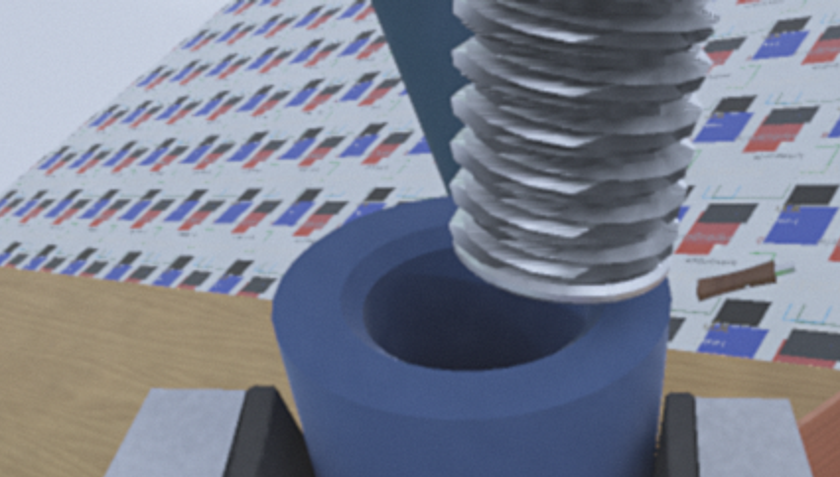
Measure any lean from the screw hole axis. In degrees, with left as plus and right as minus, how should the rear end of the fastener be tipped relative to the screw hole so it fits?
+6°

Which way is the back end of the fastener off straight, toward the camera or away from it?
Away from the camera, by 4°.

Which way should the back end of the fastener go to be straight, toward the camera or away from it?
Toward the camera, by 4°.

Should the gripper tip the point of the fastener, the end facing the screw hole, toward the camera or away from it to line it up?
Away from it

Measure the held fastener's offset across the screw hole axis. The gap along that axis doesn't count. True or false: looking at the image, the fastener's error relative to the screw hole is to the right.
True

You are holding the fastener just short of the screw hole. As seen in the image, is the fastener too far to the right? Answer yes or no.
Yes

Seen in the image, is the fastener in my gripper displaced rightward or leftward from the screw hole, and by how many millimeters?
Rightward, 6.3 mm
